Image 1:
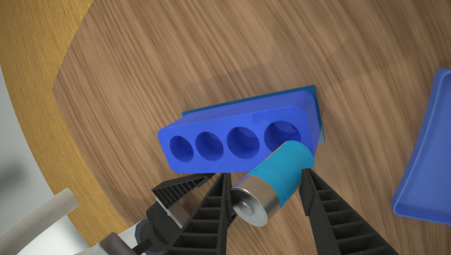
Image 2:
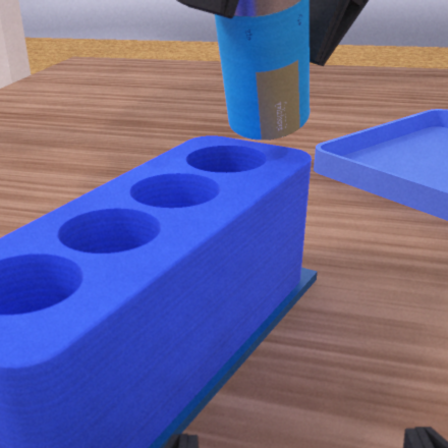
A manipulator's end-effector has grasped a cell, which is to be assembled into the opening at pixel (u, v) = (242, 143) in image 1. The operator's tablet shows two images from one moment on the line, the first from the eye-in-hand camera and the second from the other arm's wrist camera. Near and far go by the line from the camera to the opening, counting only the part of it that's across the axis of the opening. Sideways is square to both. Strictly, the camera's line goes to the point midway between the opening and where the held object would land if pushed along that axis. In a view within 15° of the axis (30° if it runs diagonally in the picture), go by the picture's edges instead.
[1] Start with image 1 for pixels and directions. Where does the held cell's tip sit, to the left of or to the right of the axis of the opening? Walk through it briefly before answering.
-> Tip at x=296, y=158, opening at x=242, y=143
Gap along the axis ≈ 12.2 mm
Pushed straight in, it lands at x=299, y=149
Its miss has a component of 51.7 px right
Scale that way ≈ 1.41 px/mm
Offset = 51.7 / 1.41 = 36.7 mm
Answer: Right
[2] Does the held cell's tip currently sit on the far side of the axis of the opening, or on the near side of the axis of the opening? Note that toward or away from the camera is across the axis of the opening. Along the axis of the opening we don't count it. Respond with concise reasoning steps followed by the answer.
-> Image 1: tip at x=296, y=158, opening at x=242, y=143
Image 2: tip at x=268, y=115, opening at x=174, y=189
Let g be the gap along the axis, d the offset away from image 1's camera, and s the offset to the right in image 1
s ≈ 36.6 mm
In image 1 it looks -16.3 mm out along the axis: 0.56 g + 0.81 d - 0.16 s = -16.3
In image 2 it looks 22.1 mm out along the axis: 0.93 g - 0.36 d + 0.08 s = 22.1
Solving: g = 12.3 mm, d = -21.4 mm
Answer: Near side
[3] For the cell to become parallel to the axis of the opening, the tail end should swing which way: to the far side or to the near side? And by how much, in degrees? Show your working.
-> Tip at x=296, y=158
50 mm back along its center line: x=246, y=208
If it were straight, that would be at x=275, y=209
The difference has a component of 19.6 px to the far side
At about 1.48 px/mm, that's 19.6 / 1.48 = 13.2 mm
Its tail end leans asin(13.2 / 50) = 15° that way, so its tip points to the near side
Answer: 15 degrees to the near side
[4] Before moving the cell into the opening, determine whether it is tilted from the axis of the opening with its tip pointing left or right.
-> Right
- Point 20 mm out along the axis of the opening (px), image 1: x=231, y=155
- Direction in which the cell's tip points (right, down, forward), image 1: [0.70, -0.42, 0.58]
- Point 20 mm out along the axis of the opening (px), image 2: x=172, y=120
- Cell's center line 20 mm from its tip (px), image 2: x=264, y=57
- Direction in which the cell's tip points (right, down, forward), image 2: [0.17, 0.61, 0.77]
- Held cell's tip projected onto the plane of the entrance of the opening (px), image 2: x=266, y=153
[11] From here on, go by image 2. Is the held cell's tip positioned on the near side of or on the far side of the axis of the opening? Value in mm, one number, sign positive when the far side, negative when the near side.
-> 31.5
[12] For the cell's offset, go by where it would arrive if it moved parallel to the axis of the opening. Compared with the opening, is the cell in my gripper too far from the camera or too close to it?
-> It's too far from the camera.
